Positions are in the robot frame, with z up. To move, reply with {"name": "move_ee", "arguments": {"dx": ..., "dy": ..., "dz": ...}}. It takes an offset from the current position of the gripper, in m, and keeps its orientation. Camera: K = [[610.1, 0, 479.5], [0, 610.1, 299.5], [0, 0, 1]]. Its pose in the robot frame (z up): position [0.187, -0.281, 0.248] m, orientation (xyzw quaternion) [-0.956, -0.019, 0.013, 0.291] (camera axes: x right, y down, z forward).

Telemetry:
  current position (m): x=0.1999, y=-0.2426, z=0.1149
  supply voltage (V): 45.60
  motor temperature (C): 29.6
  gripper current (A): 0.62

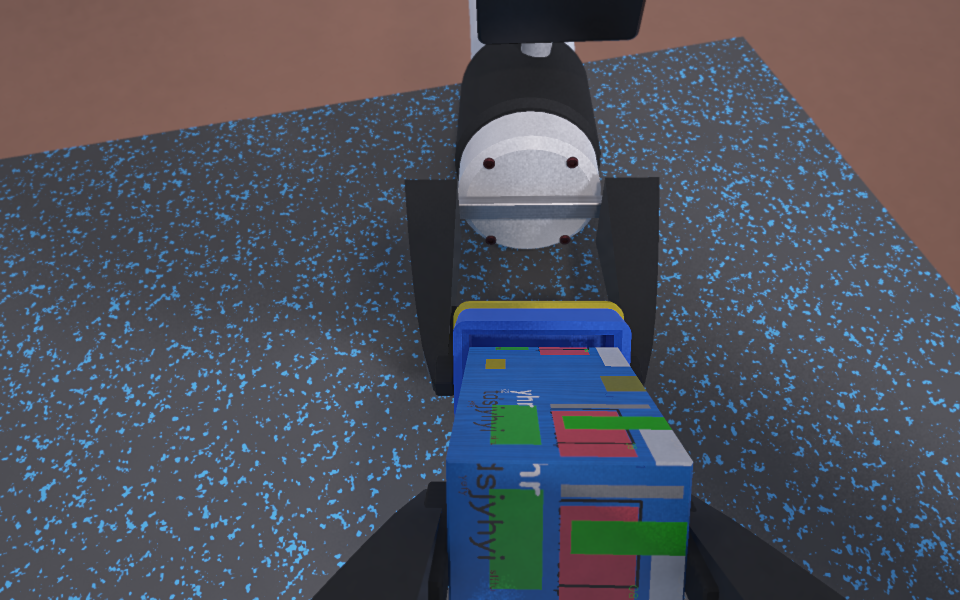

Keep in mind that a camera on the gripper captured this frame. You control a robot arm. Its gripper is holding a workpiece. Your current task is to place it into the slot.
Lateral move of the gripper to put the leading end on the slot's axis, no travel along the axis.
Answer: {"name": "move_ee", "arguments": {"dx": 0.0000, "dy": 0.0000, "dz": 0.0000}}
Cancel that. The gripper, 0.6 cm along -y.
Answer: {"name": "move_ee", "arguments": {"dx": 0.0000, "dy": -0.0060, "dz": 0.0000}}
